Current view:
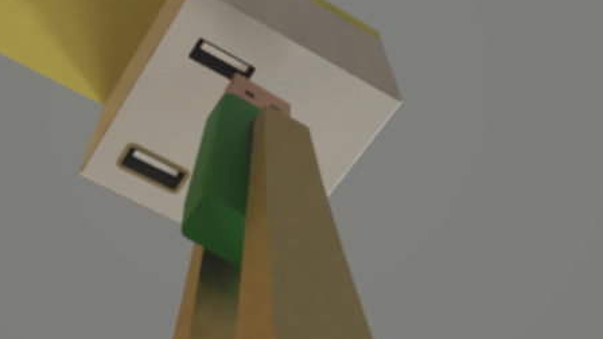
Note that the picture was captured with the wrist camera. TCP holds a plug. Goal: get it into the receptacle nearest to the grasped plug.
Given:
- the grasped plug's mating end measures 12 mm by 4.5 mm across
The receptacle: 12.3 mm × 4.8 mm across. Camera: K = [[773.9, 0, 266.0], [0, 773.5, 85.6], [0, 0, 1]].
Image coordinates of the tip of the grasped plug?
[257, 97]
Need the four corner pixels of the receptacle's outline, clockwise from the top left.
[199, 36], [257, 68], [243, 87], [187, 57]
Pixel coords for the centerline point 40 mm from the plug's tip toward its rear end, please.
[240, 222]
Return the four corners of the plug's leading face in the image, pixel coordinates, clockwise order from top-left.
[236, 71], [291, 104], [278, 122], [223, 90]
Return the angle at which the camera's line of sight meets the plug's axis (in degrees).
25.6°
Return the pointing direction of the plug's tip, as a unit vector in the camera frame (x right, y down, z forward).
[0.05, -0.41, 0.91]
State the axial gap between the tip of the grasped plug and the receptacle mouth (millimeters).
5 mm
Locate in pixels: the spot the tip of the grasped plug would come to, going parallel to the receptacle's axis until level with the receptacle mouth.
[257, 85]
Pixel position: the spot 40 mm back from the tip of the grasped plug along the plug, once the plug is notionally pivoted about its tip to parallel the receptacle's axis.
[257, 231]
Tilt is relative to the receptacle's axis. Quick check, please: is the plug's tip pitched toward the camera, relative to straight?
No
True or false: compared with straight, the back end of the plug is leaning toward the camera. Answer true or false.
true
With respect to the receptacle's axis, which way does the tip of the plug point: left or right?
Right
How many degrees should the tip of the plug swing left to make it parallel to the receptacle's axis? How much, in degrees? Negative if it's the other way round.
+3.6
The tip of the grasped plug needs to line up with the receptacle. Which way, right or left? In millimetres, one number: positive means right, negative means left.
-7
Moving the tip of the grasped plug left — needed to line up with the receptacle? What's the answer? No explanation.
Yes
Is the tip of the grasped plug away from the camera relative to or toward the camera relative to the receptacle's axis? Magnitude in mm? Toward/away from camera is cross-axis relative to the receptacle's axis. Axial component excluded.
Away, 4 mm
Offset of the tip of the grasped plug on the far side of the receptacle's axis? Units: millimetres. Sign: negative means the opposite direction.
+4
